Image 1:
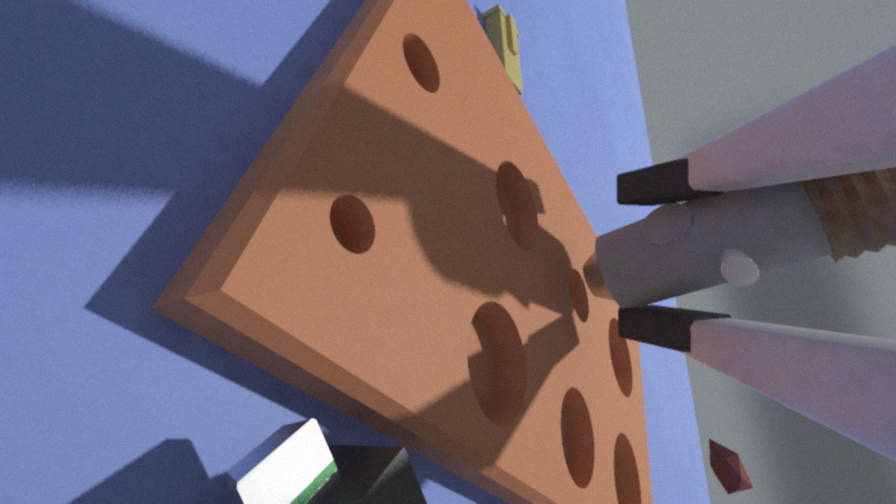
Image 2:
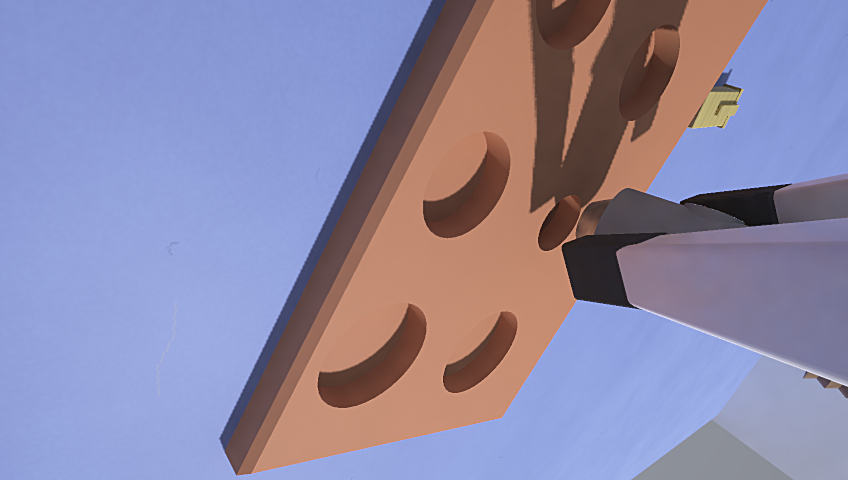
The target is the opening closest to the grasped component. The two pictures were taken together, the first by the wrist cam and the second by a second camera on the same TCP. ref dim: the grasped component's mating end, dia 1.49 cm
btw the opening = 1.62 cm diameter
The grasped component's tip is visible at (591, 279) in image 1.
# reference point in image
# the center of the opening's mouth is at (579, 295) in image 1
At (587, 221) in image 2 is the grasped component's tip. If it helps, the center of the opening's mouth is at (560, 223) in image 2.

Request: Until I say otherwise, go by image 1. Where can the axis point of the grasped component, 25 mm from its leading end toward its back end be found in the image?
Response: (681, 249)
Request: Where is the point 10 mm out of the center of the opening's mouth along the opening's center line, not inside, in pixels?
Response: (613, 289)
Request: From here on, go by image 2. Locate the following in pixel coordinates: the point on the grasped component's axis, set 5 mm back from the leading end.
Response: (605, 228)
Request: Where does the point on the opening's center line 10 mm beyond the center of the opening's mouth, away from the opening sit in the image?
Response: (592, 243)
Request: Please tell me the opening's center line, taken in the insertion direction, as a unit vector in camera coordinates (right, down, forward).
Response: [-0.62, -0.49, 0.62]
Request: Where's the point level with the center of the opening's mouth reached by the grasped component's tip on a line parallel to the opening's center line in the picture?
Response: (571, 212)
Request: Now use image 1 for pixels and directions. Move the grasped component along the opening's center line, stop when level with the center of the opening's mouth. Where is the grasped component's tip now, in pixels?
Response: (574, 282)
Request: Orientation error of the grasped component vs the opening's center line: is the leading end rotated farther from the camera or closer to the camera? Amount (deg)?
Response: 5° farther
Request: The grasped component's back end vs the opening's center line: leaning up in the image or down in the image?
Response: up
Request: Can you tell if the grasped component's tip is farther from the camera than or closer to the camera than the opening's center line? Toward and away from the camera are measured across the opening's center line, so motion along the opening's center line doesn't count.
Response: closer
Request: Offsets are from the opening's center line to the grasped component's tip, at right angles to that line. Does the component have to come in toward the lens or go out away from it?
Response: out
